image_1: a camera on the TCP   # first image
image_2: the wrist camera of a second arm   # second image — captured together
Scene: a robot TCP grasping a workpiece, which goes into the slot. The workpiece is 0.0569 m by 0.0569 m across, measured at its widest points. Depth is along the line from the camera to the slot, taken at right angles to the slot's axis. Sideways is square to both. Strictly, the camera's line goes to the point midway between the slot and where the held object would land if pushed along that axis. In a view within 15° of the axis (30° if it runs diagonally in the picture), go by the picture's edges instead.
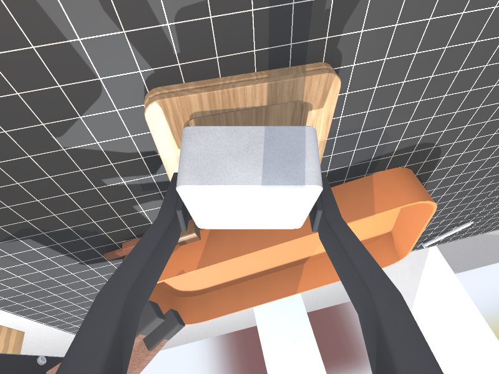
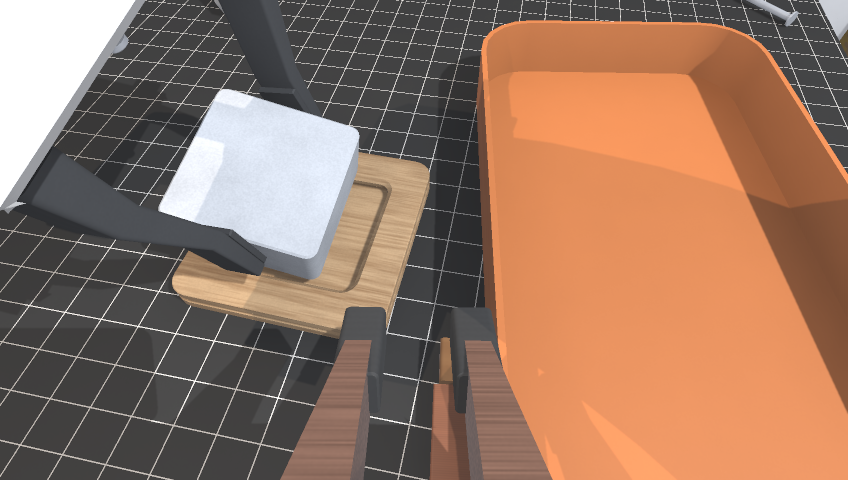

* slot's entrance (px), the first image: (248, 154)
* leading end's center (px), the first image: (249, 158)
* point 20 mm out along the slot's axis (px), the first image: (257, 181)
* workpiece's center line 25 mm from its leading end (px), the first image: (249, 205)
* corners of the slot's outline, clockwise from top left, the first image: (185, 122), (305, 102), (294, 176), (204, 194)
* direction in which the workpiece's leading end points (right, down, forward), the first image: [0.00, -0.91, 0.41]
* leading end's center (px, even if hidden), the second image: (274, 200)
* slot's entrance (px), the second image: (307, 220)
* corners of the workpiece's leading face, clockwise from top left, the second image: (236, 128), (357, 165), (316, 280), (181, 241)
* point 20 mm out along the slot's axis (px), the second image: (298, 190)
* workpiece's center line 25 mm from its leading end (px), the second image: (265, 172)
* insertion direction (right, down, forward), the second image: [0.01, 0.59, 0.81]
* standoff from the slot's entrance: 13 mm
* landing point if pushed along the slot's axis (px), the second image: (282, 220)
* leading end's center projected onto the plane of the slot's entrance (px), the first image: (243, 140)
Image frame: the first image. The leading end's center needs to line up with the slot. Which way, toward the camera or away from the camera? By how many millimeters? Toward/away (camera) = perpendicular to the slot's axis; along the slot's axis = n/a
away, 11 mm
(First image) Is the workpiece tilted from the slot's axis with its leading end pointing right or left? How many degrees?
right, 15°
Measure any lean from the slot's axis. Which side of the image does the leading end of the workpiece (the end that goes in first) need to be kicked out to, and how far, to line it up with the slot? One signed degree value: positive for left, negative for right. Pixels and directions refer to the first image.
15°
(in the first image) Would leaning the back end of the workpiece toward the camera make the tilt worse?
No
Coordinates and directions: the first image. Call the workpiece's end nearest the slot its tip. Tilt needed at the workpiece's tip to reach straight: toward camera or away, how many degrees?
Away, 10°
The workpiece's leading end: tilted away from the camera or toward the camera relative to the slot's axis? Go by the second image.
away
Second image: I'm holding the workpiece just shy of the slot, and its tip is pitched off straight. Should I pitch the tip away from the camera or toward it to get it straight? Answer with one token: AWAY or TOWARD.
TOWARD
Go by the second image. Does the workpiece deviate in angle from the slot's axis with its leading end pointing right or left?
left
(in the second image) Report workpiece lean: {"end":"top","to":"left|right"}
{"end":"top","to":"right"}
